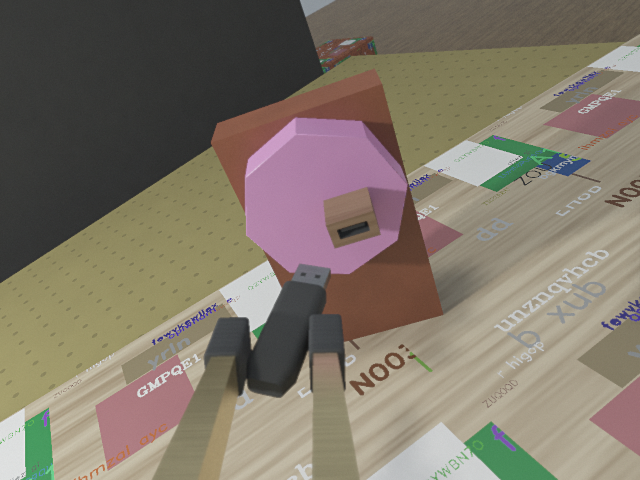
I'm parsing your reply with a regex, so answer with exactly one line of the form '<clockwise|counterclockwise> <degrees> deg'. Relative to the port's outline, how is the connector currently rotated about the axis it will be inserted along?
clockwise 17.0 deg
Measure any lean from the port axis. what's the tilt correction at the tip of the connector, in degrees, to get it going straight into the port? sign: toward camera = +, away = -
-3.4°
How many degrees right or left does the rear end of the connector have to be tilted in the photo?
18.5° right.
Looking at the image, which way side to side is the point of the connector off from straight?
Right
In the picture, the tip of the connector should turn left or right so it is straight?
left
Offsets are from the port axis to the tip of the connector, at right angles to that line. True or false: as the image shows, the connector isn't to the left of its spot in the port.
False
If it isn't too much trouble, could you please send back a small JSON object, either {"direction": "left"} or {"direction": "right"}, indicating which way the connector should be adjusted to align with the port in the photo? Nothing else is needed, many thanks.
{"direction": "right"}
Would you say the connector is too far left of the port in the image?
Yes
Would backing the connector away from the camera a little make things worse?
Yes
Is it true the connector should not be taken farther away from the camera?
Yes
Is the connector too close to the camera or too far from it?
Too far
